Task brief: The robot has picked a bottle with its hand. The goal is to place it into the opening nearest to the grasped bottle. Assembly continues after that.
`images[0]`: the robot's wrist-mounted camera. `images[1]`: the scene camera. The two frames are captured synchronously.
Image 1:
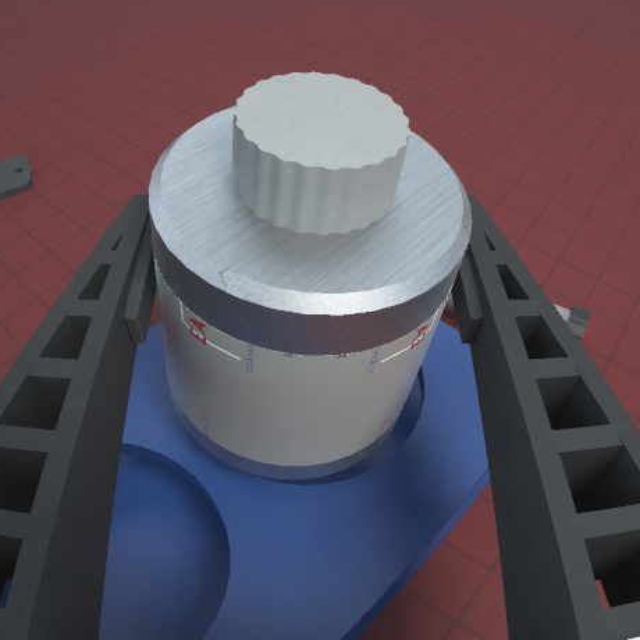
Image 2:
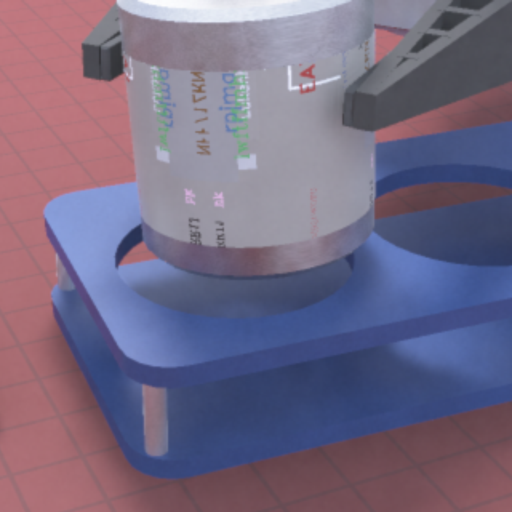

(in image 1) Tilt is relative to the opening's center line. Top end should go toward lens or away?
away

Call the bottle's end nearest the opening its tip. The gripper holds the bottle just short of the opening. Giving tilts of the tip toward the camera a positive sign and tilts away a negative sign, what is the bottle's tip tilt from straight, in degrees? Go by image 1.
-2°

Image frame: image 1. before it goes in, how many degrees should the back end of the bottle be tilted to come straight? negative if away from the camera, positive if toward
-2°

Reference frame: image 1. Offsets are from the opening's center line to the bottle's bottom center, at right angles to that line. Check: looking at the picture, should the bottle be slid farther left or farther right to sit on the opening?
Farther right

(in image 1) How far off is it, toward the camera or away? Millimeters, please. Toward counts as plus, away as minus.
+3 mm

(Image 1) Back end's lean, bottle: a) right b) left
a

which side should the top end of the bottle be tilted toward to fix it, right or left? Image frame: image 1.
left

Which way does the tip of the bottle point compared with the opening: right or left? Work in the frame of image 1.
Left
